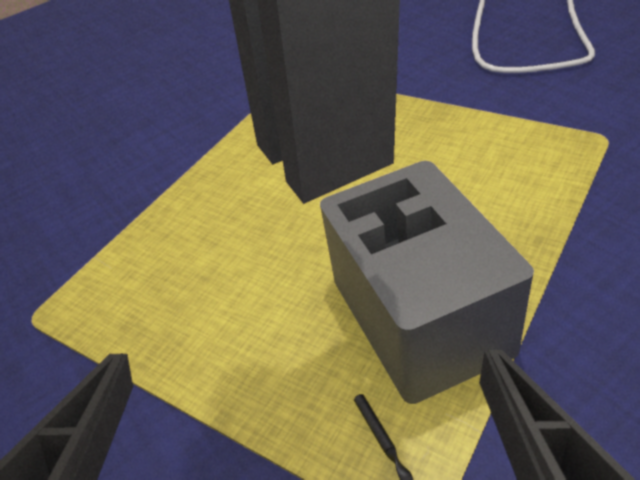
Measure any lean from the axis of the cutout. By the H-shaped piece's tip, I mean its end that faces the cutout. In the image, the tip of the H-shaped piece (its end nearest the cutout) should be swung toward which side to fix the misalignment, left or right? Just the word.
right
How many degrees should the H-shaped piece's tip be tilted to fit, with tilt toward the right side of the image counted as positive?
3.9°
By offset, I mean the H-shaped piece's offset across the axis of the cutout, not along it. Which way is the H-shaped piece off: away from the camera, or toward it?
toward
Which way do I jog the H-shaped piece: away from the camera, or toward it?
away
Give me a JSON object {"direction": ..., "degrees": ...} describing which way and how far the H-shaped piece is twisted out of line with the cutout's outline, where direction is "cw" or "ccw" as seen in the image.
{"direction": "ccw", "degrees": 6.7}
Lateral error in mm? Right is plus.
-22.8 mm
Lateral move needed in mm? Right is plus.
22.8 mm
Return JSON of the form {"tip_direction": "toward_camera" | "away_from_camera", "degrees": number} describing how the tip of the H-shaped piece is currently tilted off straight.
{"tip_direction": "away_from_camera", "degrees": 4.1}
